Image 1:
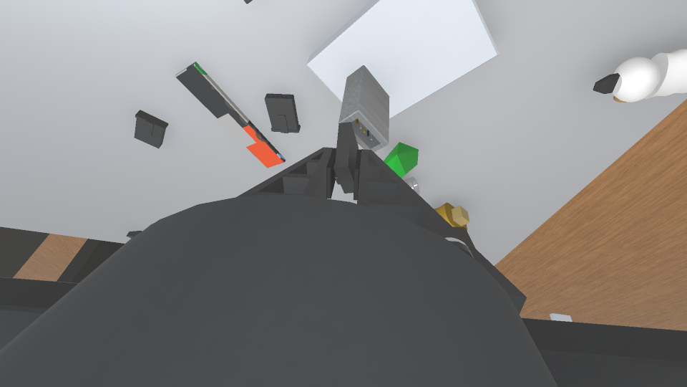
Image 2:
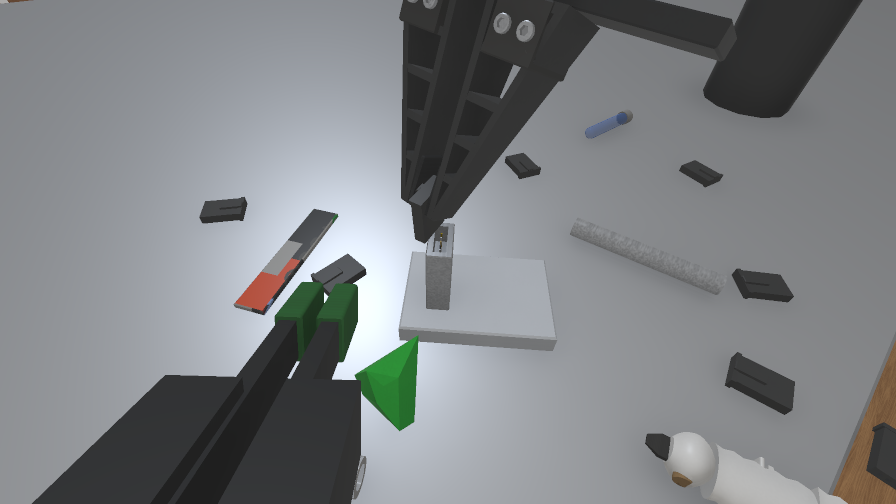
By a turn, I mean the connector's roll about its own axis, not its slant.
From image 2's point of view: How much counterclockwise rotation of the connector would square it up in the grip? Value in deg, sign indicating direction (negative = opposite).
-13
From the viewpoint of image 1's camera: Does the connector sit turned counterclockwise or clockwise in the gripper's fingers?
Counterclockwise
